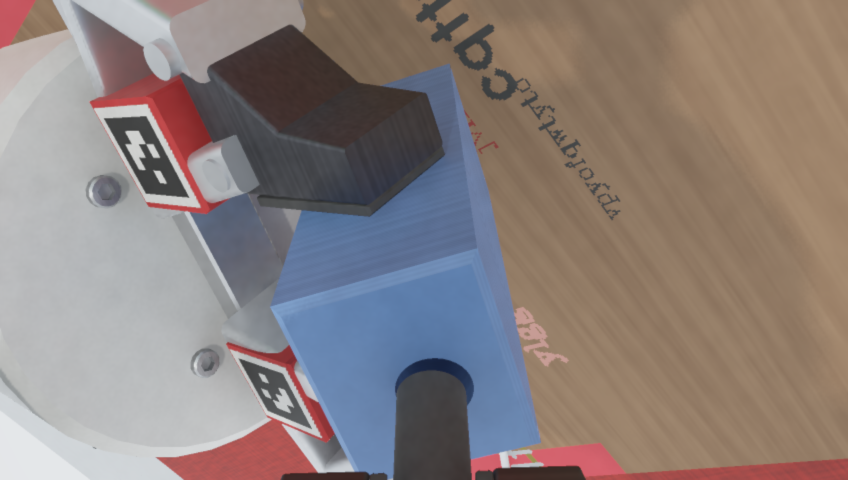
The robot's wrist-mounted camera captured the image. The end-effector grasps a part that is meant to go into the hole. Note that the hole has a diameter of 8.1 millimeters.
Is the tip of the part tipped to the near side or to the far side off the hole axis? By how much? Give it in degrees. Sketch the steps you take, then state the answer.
If it were straight, the part would be seen about 41° from end-on
It's seen about 46° from end-on
Its tail end leans 46 - 41 = 5° to the far side, so its tip points to the near side
Final answer: near side, 5°
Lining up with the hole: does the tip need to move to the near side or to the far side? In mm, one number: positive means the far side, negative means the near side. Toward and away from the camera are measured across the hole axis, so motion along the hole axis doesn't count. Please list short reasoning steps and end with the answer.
Tip at [431, 395], hole at [434, 389]
Gap along the axis ≈ 0.8 mm
Pushed straight in, it lands at [431, 390]
Its miss has a component of 0.5 px to the far side
Scale that way ≈ 7.62 px/mm
Offset = 0.5 / 7.62 = 0.1 mm
Final answer: -0.1
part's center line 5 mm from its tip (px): [431, 434]
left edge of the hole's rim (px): [395, 390]
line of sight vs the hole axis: 40°
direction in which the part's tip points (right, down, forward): [0.00, -0.55, 0.83]
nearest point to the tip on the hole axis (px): [434, 395]
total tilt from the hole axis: 5°
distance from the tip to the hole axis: 0.3 mm
